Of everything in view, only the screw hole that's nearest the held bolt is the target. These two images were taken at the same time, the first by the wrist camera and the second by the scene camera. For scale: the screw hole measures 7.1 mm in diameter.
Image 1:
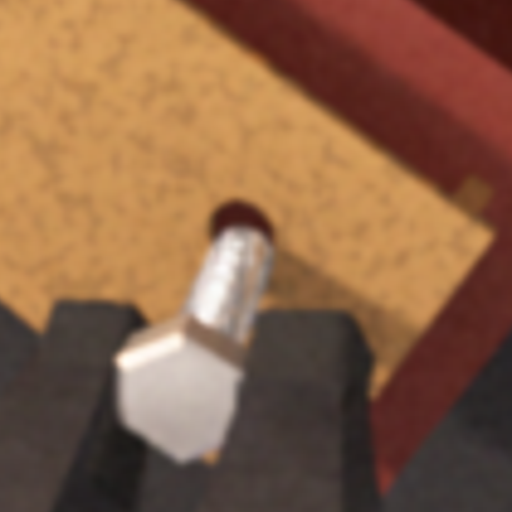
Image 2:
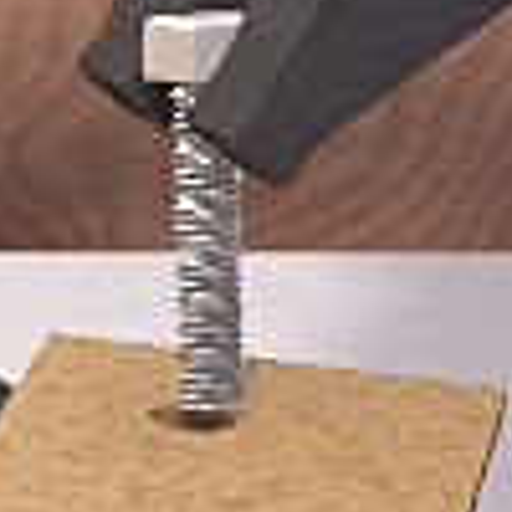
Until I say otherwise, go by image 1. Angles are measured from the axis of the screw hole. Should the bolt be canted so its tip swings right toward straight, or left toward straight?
Right
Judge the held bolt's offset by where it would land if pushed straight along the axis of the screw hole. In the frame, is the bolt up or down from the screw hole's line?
It's down from the line in the frame.
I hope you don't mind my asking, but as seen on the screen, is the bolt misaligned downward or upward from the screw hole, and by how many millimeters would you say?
Downward, 2 mm
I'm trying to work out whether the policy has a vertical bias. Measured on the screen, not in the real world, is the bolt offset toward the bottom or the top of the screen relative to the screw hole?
Bottom
